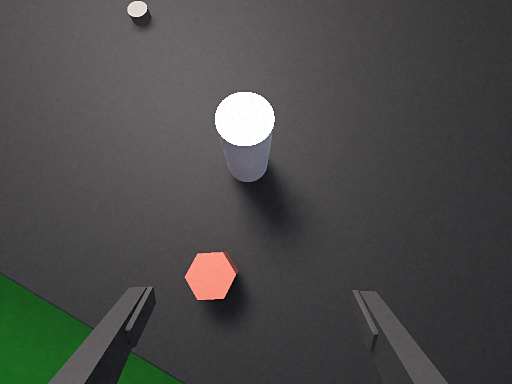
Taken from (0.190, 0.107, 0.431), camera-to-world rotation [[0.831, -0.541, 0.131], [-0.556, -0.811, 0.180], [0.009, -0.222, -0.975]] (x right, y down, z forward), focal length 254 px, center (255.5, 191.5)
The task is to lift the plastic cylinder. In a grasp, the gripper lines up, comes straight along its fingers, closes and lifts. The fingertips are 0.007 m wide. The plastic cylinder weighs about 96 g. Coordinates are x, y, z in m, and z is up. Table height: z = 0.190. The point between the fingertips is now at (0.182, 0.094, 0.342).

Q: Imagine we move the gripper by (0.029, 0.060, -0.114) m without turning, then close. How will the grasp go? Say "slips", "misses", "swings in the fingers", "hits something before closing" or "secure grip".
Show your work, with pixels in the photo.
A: Open fingertips: (203, 185) and (280, 186)
Their height above the table: 0.038 m
Way in: clear.
Between the pads: nothing. They close 0.013 m to the side of it.
Answer: misses

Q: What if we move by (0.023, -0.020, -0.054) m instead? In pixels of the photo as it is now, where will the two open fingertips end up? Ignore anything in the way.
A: (249, 284) and (368, 286)

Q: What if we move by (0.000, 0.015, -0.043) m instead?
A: (172, 253) and (299, 255)
